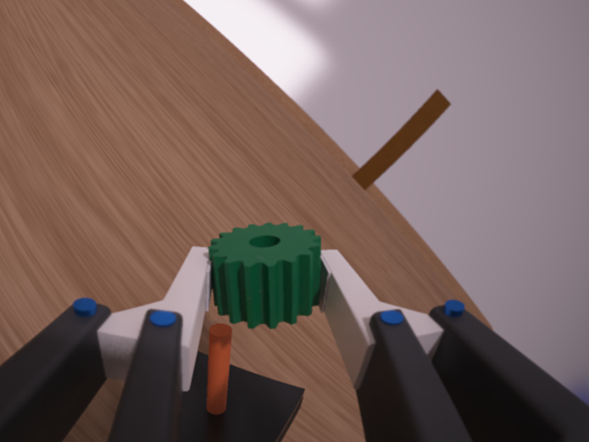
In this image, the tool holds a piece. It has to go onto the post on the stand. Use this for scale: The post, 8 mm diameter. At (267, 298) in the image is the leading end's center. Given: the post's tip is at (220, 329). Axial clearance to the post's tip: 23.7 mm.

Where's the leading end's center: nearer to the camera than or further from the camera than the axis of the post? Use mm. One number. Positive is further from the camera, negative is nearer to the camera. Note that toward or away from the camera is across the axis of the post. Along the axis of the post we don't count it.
-14

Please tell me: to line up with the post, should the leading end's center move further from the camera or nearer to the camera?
Further

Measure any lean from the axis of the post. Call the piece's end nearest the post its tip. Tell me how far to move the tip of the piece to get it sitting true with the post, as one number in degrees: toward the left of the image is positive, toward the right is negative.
7°

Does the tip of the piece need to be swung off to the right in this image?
No.
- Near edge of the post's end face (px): (219, 336)
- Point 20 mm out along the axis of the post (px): (223, 283)
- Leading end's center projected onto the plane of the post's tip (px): (259, 357)
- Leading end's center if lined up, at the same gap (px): (223, 273)
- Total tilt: 7°
